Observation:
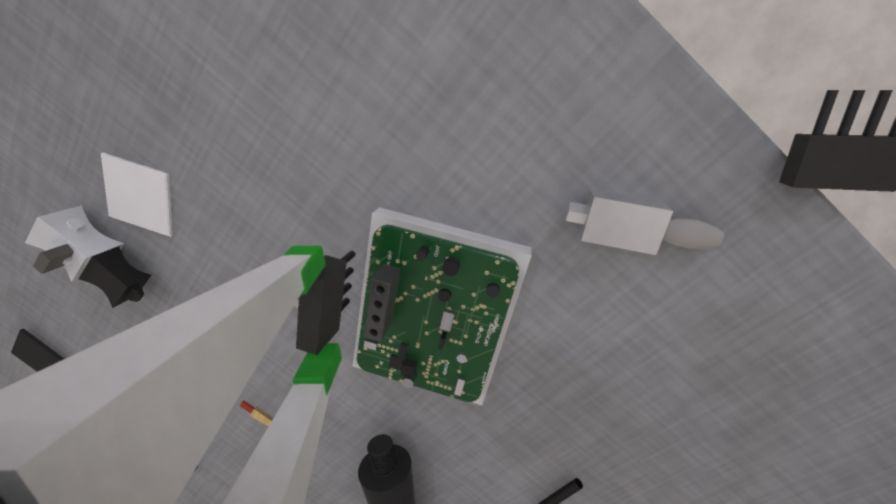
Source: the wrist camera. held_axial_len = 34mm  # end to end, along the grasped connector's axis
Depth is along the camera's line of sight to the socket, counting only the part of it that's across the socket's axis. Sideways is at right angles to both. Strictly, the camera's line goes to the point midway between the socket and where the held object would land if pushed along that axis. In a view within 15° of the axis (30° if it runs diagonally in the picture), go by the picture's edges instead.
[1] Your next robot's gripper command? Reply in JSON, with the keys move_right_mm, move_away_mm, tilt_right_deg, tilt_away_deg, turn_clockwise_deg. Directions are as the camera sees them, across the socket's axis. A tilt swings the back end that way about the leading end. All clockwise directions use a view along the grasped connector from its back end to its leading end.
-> {"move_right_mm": 19.0, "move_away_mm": 6.5, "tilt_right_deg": 2, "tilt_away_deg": 1, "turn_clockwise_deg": 0}
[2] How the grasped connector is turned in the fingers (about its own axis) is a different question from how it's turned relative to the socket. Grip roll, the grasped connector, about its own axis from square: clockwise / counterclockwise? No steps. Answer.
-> clockwise
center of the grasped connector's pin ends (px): [349, 277]
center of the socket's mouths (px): [376, 312]
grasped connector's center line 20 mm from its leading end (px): [327, 298]
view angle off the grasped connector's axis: 36°
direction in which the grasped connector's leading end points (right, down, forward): [0.21, -0.35, 0.91]
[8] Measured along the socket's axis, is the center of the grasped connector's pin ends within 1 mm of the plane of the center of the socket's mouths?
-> yes
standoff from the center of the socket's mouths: 0 mm
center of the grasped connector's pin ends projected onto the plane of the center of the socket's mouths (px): [350, 277]
